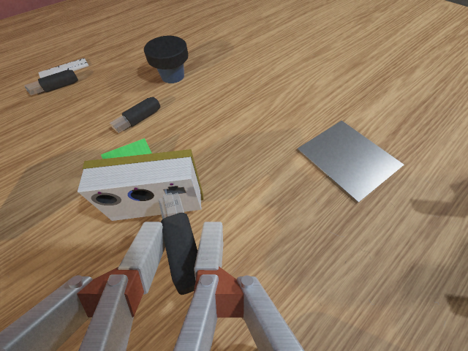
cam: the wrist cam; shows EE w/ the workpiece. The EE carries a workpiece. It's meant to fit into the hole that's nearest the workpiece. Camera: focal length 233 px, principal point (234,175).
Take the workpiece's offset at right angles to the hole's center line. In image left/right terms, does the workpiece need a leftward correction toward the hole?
No

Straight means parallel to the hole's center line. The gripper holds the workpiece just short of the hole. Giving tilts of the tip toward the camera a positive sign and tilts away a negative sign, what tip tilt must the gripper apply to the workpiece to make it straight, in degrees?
+5°

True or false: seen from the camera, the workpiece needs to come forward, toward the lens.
False

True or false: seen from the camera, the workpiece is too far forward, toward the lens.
True

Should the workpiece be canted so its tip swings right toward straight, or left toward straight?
Right
